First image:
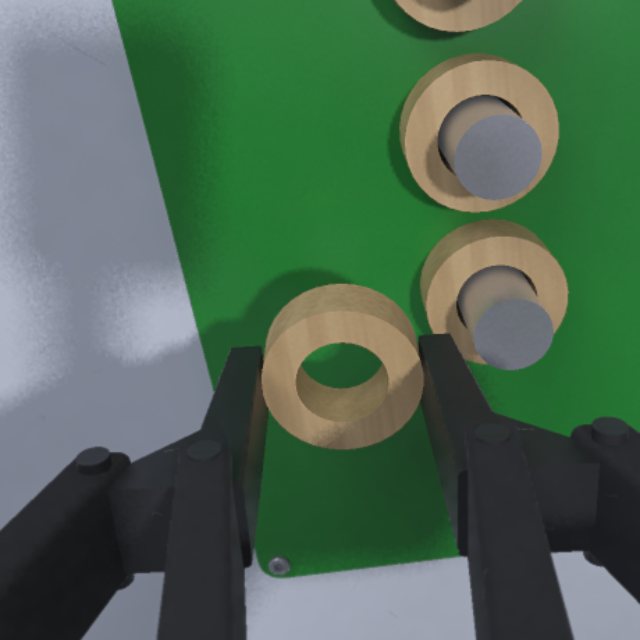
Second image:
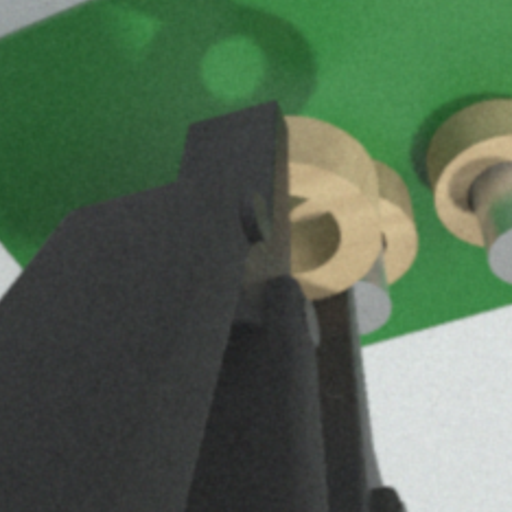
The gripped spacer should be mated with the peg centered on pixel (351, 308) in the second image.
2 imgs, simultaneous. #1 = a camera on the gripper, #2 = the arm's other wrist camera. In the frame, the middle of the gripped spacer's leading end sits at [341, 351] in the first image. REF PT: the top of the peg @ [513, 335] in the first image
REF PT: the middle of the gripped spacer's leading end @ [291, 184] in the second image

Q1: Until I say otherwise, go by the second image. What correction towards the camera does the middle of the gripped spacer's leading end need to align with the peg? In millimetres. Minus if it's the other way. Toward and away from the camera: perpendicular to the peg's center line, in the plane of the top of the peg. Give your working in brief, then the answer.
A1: The second image: leading end at [291, 184], peg at [351, 308]
The first image: leading end at [341, 351], peg at [513, 335]
Let g be the gap along the axis, d the offset away from the second image's camera, and s the offset to the right in the second image
s ≈ -9.3 mm
In the second image it looks -18.8 mm out along the axis: 0.77 g + 0.64 d + 0.03 s = -18.8
In the first image it looks -28.9 mm across the axis (right is positive): 0.76 d + 0.65 s = -28.9
Solving: g = 0.9 mm, d = -30.1 mm
Answer: -30.1
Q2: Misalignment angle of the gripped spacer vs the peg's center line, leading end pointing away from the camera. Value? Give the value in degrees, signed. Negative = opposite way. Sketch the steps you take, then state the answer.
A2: If it were straight, the gripped spacer would be seen about 42° from end-on
It's seen about 42° from end-on
Its back end leans 42 - 42 = 0°
Answer: 0
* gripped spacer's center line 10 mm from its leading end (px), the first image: [342, 380]
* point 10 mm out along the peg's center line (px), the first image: [526, 361]
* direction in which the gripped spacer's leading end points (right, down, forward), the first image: [0.04, -0.44, 0.90]
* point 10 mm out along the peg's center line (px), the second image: [354, 358]
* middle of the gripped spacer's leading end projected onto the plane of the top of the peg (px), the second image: [291, 181]
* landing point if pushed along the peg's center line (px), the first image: [341, 349]
